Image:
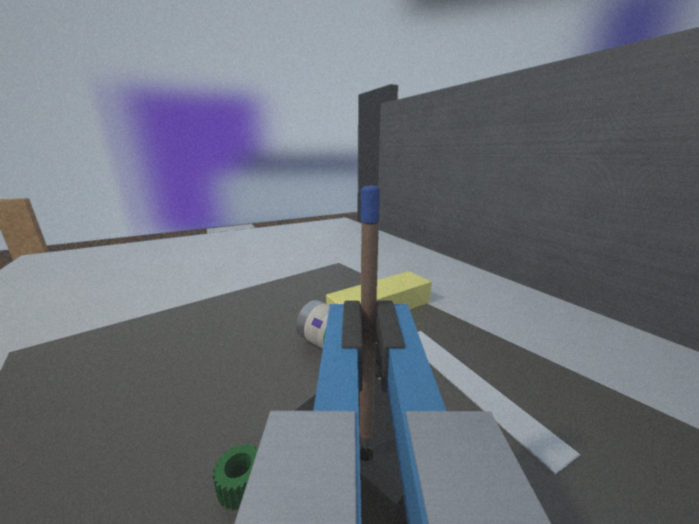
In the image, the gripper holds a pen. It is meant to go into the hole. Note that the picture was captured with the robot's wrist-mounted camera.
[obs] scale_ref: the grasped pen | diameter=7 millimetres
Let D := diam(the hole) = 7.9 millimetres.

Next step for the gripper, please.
It's lined up and straight, so slide it straight in.
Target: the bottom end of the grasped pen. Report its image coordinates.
(366, 451)
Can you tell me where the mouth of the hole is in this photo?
(365, 453)
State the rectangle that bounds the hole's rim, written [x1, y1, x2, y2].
[358, 446, 373, 460]
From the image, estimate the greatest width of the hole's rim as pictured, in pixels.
15
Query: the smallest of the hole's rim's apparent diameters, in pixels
14
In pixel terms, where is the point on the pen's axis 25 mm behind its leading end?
(366, 416)
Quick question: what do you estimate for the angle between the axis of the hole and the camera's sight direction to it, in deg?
36.7
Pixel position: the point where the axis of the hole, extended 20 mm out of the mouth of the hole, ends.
(366, 426)
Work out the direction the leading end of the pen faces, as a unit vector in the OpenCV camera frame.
[0.01, 0.94, 0.35]
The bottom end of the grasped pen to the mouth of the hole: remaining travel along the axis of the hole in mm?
1.6 mm
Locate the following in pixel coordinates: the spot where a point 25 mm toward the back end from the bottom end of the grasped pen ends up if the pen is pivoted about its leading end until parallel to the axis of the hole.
(366, 416)
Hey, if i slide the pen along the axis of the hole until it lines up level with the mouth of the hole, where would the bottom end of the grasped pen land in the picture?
(366, 453)
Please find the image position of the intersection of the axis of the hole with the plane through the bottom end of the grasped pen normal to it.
(365, 451)
